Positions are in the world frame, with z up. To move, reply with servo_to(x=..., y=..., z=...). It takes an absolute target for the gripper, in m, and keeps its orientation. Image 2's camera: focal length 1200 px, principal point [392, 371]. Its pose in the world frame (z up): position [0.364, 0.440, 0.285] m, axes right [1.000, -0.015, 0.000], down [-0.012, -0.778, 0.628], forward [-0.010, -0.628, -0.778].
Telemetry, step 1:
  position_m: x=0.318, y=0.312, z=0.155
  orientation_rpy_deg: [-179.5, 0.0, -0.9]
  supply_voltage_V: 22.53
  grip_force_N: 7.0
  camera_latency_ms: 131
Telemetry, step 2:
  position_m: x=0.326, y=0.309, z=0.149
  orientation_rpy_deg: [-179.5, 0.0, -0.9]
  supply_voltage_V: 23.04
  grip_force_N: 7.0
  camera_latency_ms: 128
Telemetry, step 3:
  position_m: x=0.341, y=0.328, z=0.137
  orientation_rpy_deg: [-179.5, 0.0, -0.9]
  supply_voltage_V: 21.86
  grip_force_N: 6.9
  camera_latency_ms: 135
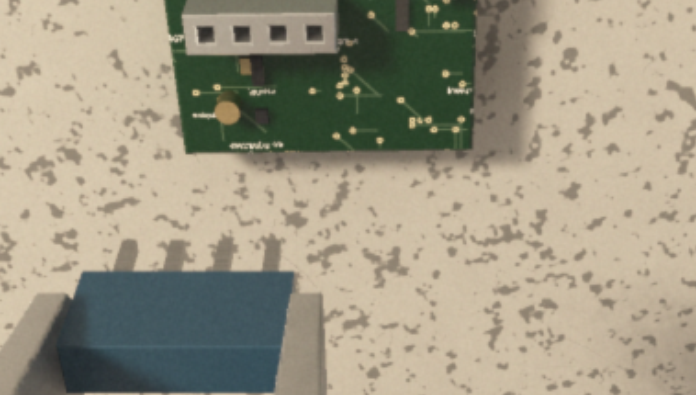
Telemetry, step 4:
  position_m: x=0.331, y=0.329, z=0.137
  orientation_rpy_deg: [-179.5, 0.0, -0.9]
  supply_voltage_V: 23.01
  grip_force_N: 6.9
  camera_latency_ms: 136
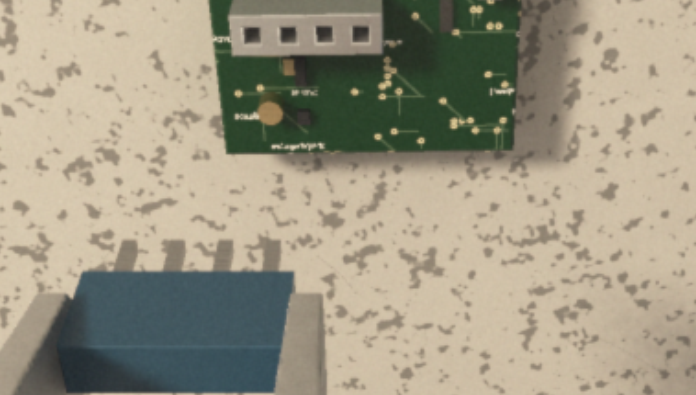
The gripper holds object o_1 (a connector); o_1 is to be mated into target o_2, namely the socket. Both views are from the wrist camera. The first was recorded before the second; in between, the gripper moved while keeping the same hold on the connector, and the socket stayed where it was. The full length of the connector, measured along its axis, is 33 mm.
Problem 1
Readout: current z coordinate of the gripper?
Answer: 0.137
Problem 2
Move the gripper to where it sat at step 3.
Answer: servo_to(x=0.341, y=0.328, z=0.137)
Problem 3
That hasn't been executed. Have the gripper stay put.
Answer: servo_to(x=0.331, y=0.329, z=0.137)
